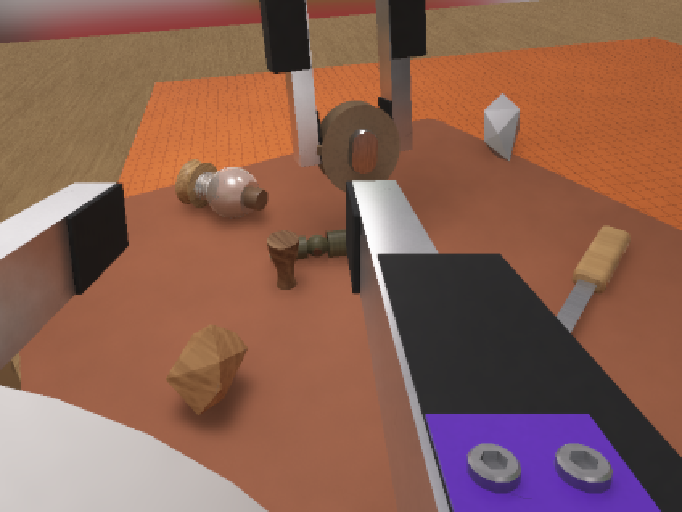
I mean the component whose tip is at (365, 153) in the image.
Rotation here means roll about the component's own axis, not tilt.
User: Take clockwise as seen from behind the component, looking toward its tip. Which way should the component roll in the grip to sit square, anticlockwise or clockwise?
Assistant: clockwise

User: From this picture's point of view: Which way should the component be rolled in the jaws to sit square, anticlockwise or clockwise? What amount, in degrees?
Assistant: 7.0° anticlockwise

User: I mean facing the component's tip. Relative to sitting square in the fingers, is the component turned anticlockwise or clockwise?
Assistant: clockwise
